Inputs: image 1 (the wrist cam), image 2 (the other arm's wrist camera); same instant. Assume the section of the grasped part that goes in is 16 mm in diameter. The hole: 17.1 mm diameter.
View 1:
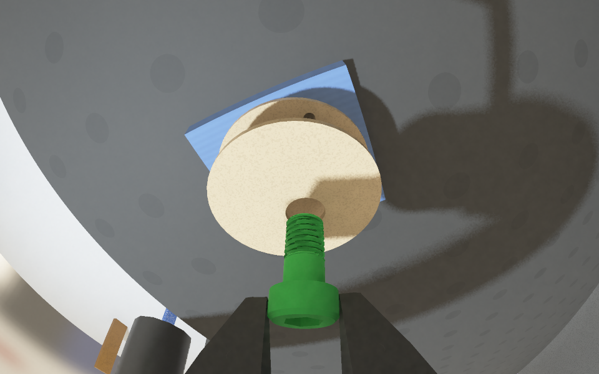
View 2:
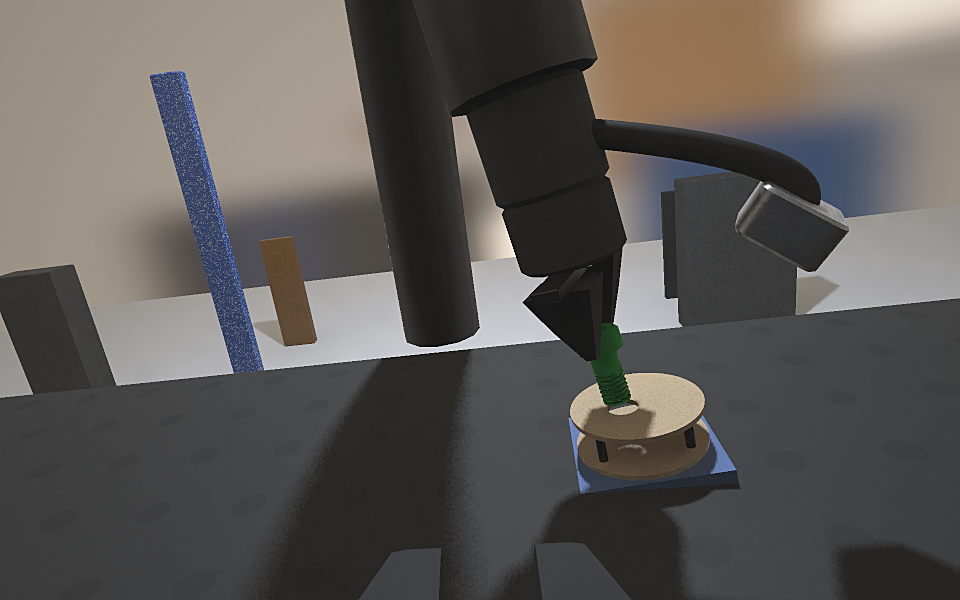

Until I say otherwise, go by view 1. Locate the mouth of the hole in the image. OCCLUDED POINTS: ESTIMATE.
(305, 212)

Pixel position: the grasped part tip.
(304, 223)

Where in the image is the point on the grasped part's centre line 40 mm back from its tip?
(303, 317)

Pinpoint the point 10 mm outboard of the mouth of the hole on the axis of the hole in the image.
(306, 230)

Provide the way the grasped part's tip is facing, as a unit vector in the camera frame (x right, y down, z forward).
[0.02, -0.73, 0.68]

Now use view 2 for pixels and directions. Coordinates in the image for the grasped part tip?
(617, 400)

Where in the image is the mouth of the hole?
(622, 406)

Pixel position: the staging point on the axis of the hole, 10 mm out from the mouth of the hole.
(620, 390)

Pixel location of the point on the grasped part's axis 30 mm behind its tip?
(601, 350)

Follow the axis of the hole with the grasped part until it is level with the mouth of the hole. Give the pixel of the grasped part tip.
(618, 406)

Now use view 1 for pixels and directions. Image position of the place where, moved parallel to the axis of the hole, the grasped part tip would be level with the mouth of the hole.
(304, 216)

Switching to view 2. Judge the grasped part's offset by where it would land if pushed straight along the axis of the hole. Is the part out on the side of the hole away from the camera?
Yes

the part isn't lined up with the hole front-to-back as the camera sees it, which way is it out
back, away from the camera

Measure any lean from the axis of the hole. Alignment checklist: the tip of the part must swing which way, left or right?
left

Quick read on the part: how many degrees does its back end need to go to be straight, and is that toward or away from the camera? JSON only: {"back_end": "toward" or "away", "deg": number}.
{"back_end": "toward", "deg": 6}

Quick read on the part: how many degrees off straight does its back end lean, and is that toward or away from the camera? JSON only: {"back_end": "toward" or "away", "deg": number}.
{"back_end": "away", "deg": 6}
